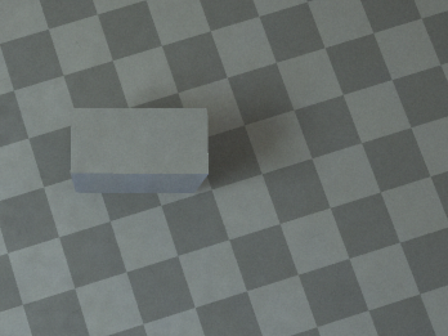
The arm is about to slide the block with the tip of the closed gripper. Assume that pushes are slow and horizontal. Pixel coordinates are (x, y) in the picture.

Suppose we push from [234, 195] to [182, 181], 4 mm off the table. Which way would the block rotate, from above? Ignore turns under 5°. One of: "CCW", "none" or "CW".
none
